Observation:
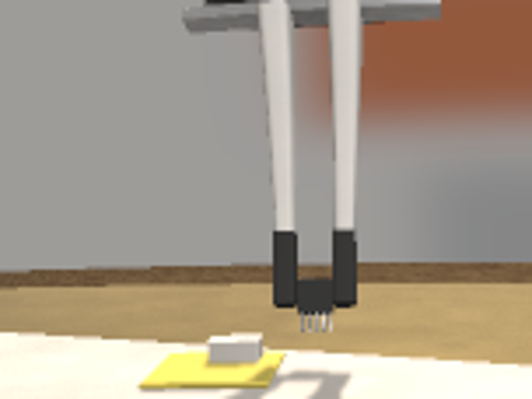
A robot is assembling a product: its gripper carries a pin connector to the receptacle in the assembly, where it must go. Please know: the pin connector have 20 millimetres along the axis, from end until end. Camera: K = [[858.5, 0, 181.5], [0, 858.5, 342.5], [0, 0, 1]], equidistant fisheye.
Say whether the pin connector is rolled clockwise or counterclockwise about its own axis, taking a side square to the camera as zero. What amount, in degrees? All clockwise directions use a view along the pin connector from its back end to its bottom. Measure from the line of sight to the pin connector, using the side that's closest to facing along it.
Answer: Hard to tell from this view: somewhere between 42.0° clockwise and 14.0° counterclockwise. A closer look or another angle would help.
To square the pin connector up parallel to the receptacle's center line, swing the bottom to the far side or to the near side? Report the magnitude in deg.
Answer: Unclear from this view: probably between 6.0° to the near side and 23.0° to the far side. A closer look or another angle would help.
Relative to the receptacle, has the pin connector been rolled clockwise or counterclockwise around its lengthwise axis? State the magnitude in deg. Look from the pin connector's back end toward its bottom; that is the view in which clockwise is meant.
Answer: Can't tell exactly from this view: somewhere between 11.0° clockwise and 45.0° counterclockwise. A closer look or another angle would help.
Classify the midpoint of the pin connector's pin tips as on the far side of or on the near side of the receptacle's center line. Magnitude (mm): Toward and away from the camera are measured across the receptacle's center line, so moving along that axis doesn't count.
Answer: Unclear from this view: somewhere between 23.0 mm to the near side and 2.0 mm to the far side. I'd look again from closer, or from another side.
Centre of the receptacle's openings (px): (235, 338)
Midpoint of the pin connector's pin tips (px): (316, 331)
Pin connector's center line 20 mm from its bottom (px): (315, 279)
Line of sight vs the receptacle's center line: 77.3°
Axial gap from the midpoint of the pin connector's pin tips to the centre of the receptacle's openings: 2.1 mm
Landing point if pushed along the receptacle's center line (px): (316, 336)
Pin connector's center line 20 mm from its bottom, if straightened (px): (314, 279)
